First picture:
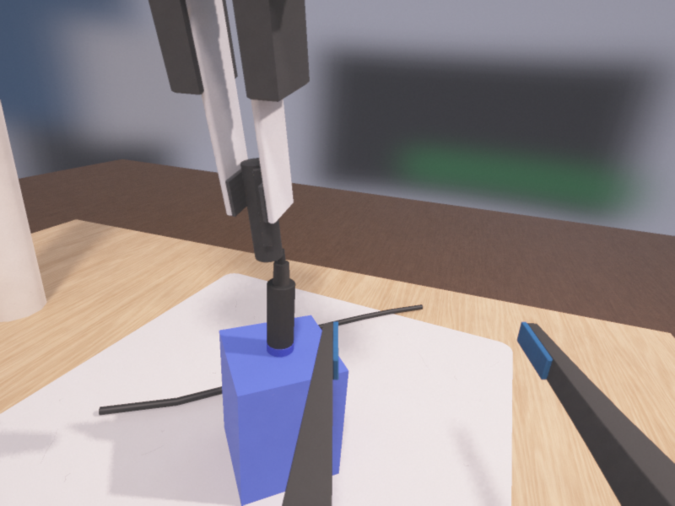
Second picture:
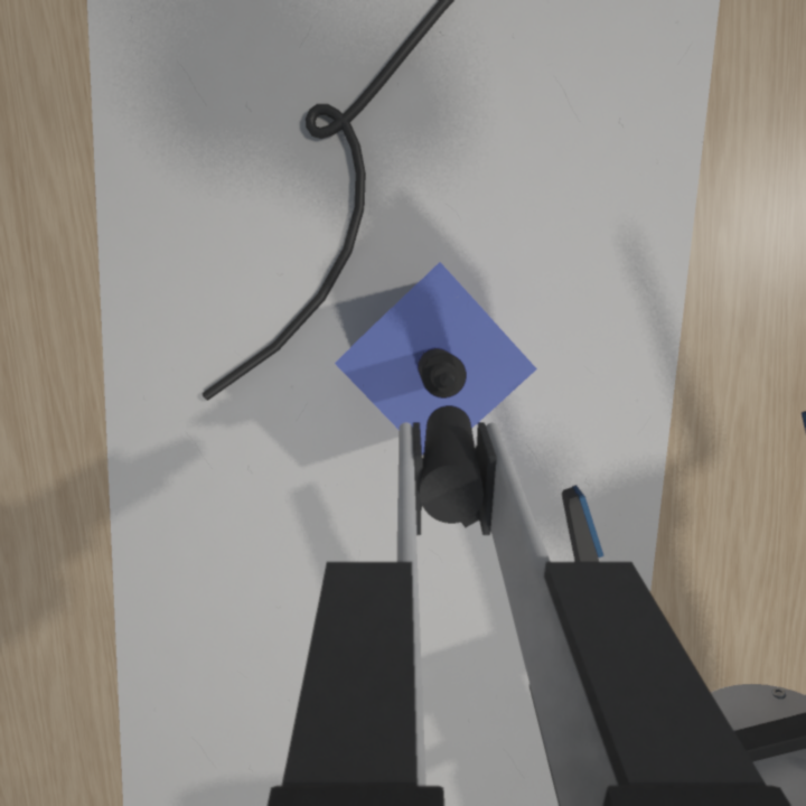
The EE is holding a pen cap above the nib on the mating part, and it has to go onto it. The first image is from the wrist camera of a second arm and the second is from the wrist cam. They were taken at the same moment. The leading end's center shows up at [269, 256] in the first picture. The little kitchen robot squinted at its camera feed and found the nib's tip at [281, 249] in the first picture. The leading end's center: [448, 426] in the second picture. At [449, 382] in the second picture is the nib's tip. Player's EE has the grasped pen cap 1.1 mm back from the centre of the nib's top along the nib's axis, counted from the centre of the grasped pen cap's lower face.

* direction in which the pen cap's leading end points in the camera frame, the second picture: [0.07, -0.27, 0.96]
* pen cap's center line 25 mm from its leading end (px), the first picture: [262, 211]
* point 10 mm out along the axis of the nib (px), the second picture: [452, 385]
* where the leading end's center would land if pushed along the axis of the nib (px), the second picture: [448, 426]
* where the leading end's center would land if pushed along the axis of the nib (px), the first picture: [269, 258]

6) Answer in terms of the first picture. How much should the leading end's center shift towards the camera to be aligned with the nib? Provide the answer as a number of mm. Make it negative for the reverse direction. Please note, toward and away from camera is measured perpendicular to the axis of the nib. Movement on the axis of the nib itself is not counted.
-12.6

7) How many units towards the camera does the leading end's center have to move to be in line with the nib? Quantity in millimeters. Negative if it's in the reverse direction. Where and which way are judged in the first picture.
-12.6

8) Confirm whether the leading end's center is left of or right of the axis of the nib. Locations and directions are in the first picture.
left

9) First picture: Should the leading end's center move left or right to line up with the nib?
right
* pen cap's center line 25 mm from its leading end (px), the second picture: [449, 455]
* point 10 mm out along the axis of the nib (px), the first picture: [282, 232]

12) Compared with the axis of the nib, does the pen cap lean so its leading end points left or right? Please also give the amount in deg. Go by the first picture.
7° right
